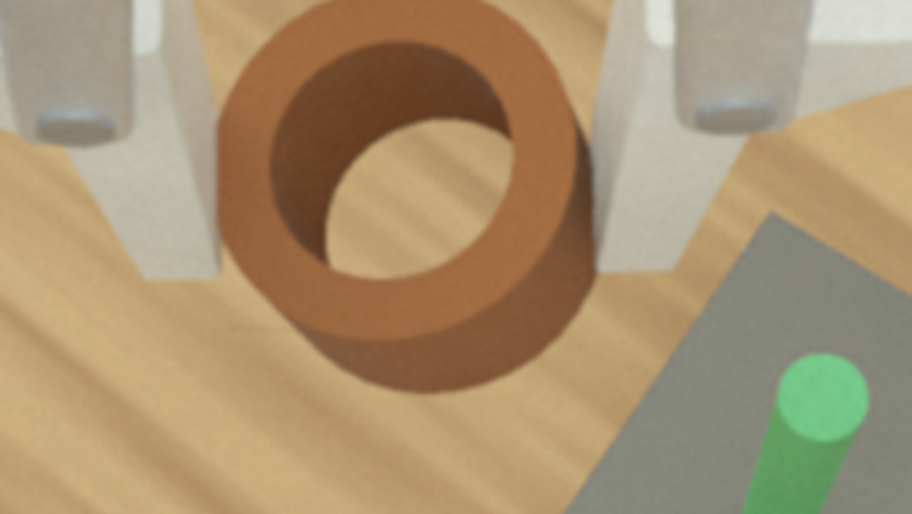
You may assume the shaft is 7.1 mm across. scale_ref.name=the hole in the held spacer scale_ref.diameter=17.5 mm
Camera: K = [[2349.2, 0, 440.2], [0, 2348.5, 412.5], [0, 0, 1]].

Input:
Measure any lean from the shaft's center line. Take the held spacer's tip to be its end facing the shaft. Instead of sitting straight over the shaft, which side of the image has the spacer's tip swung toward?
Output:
Right

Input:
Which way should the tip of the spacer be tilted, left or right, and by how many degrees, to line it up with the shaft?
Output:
Left, 7.9 degrees

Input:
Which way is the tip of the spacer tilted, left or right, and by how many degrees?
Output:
Right, 7.9 degrees

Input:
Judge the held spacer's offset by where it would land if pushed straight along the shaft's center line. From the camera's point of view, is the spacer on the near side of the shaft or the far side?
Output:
The far side.

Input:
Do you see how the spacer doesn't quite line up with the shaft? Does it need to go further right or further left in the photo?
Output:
It needs to go further right.
